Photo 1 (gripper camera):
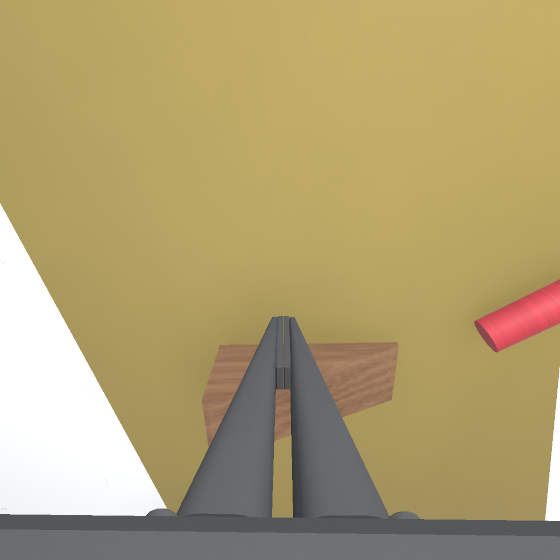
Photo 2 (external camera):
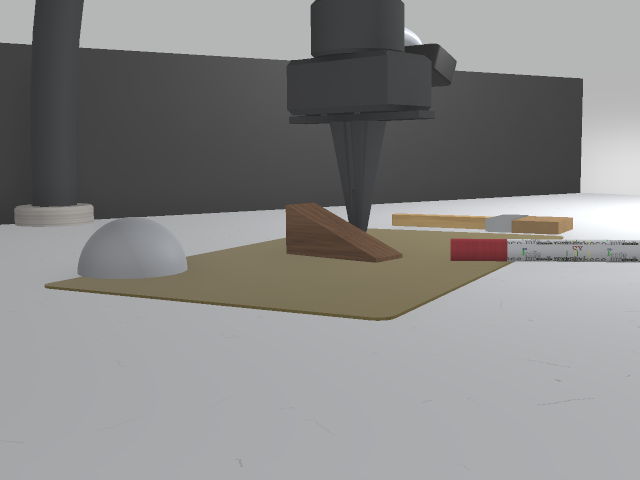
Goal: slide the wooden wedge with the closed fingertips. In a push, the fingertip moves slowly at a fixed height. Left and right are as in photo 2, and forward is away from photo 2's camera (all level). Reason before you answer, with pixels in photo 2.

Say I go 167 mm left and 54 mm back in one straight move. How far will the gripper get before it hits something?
Path of the gripper's tip: (358, 232) to (138, 241)
Height above the table: 15 mm to 15 mm
After 15 mm, a finger hits the wooden wedge at (330, 211).
Answer: About 15 mm
